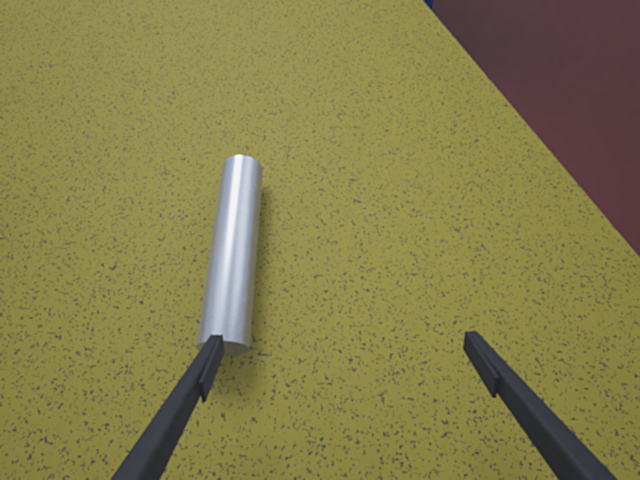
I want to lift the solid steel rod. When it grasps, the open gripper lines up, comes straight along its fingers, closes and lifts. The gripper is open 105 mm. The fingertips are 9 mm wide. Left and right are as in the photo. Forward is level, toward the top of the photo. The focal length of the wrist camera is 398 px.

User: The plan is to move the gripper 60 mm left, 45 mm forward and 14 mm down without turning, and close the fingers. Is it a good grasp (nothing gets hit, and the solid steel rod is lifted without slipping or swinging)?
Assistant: No

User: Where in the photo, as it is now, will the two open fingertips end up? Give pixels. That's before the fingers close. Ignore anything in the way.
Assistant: [127, 267] and [326, 265]

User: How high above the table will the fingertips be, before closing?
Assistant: 29 mm

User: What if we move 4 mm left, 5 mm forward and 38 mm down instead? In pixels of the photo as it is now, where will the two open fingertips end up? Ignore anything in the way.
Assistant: [233, 355] and [432, 353]
